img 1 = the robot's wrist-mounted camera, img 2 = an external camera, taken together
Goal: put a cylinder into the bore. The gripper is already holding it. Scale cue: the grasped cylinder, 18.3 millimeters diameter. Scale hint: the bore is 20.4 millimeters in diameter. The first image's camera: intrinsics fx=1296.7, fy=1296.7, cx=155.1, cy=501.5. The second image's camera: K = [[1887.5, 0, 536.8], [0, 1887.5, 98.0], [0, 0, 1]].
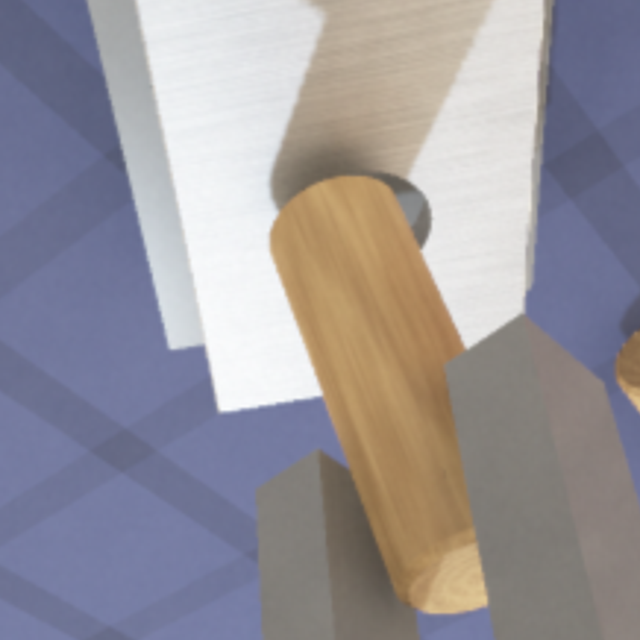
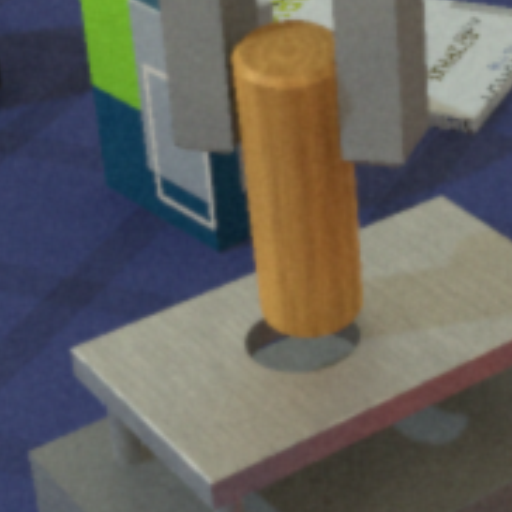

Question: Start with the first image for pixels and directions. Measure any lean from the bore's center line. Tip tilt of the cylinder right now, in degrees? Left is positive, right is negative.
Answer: +7°
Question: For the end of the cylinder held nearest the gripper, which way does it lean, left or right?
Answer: right
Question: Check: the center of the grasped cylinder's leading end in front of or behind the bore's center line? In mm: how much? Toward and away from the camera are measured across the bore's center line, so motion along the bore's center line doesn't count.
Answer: 5 mm in front
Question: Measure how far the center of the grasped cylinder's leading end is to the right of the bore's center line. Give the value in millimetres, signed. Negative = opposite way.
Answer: -3
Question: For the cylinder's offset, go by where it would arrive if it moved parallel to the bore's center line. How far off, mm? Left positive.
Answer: 3 mm
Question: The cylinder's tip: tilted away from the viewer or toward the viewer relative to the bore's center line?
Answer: toward
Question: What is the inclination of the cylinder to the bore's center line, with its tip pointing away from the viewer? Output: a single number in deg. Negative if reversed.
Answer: -6
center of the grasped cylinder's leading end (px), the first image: (331, 222)
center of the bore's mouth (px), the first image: (358, 231)
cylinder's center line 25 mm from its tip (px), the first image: (388, 361)
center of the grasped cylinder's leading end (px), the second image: (312, 306)
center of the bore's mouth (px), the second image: (302, 338)
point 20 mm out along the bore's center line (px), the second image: (294, 242)
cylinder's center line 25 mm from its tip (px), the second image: (302, 199)
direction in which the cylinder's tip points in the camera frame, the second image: [-0.01, 0.79, 0.61]
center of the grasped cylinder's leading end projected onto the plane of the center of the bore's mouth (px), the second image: (313, 318)
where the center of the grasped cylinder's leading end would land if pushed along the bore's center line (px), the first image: (328, 209)
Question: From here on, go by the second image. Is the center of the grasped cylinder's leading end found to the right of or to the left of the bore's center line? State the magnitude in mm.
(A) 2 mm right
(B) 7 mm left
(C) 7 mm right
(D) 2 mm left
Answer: A
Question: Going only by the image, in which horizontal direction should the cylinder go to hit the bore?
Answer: Leftward
